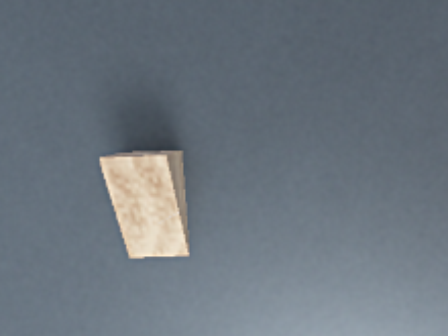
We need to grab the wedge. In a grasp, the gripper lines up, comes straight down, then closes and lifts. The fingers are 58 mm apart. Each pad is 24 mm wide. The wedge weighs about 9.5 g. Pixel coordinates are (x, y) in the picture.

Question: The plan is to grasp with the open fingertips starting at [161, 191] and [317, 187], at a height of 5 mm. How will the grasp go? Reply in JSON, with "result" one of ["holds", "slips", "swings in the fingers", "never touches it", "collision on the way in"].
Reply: {"result": "collision on the way in"}
